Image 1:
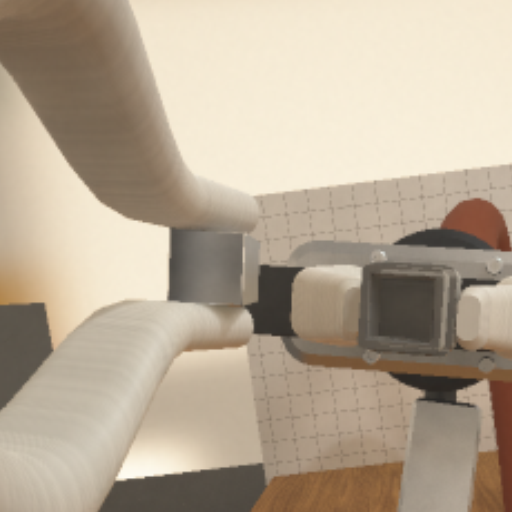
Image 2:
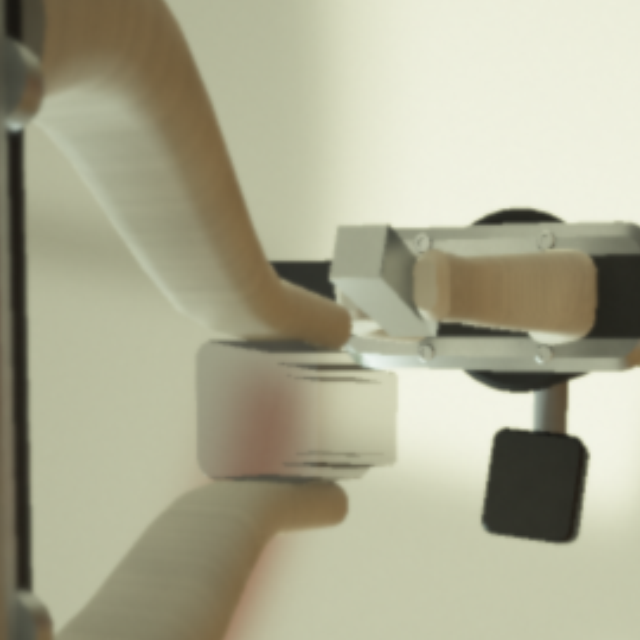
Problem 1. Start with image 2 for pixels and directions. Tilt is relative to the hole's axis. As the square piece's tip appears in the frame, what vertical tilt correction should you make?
Tip tilted down
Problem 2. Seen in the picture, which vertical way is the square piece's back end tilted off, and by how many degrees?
Down, 14.6°
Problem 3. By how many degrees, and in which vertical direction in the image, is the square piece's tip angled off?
14.6° up
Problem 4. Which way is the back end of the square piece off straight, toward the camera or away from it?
Toward the camera, by 5.2°.
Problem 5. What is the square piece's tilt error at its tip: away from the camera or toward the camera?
The tip is off by 5.2° away from the camera.
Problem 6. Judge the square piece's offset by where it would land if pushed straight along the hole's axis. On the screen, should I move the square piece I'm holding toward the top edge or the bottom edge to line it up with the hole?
bottom
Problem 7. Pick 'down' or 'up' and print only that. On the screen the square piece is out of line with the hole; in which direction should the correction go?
down
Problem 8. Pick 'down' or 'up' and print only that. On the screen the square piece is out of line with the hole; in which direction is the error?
up
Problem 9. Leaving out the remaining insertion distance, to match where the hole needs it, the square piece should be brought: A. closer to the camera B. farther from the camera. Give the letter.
A
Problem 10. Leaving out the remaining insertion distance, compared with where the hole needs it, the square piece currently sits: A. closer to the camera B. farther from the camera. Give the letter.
B
